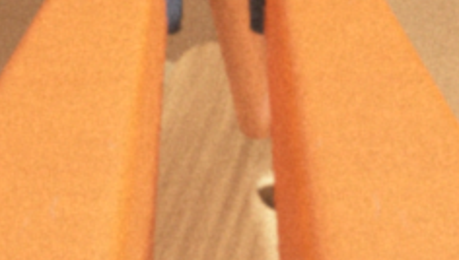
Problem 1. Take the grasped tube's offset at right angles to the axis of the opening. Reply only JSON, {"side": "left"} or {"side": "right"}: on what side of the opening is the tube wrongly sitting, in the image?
{"side": "left"}
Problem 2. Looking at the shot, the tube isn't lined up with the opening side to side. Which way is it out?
Left
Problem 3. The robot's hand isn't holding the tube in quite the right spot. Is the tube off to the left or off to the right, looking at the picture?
It's off to the left.
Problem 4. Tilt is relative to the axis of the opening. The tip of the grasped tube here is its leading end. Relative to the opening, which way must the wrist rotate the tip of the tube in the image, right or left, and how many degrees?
Left, 14 degrees
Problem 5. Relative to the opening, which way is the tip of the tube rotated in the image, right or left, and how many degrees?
Right, 14 degrees
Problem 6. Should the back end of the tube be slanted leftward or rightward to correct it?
It should be slanted rightward.
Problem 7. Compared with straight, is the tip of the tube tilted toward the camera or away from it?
The tip is tilted 4° away from the camera.
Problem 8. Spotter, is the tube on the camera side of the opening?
No
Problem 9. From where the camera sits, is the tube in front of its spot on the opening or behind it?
behind
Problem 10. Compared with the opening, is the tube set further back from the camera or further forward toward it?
Further back
